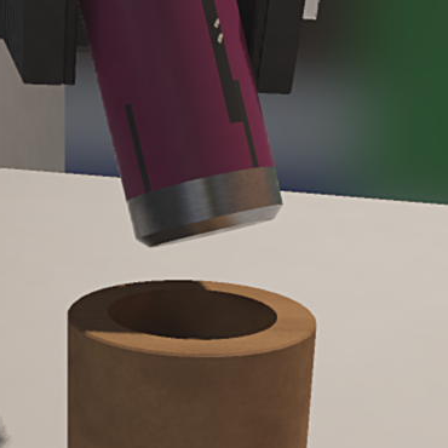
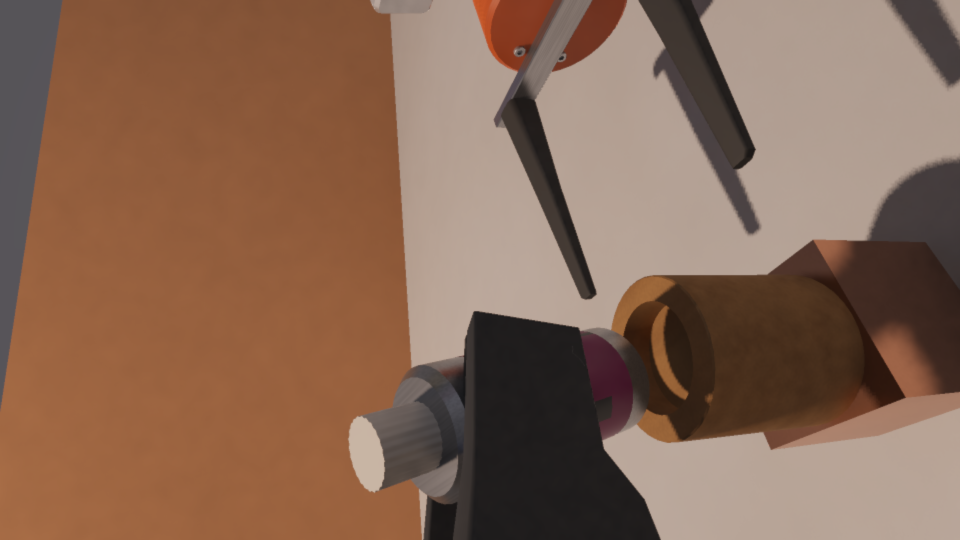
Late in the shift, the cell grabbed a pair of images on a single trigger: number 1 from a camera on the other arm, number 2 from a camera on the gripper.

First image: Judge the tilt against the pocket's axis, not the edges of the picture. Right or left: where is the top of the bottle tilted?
left
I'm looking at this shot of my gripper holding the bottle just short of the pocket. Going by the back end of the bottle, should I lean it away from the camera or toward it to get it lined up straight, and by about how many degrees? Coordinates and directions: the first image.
Toward the camera, 14°
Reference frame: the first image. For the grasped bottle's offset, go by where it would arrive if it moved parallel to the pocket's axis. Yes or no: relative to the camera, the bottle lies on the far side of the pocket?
Yes
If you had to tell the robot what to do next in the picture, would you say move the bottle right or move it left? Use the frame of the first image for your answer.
I'd say move it left.
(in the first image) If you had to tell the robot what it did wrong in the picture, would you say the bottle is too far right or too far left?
I'd say it's too far right.
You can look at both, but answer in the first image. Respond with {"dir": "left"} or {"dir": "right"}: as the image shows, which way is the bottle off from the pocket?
{"dir": "right"}
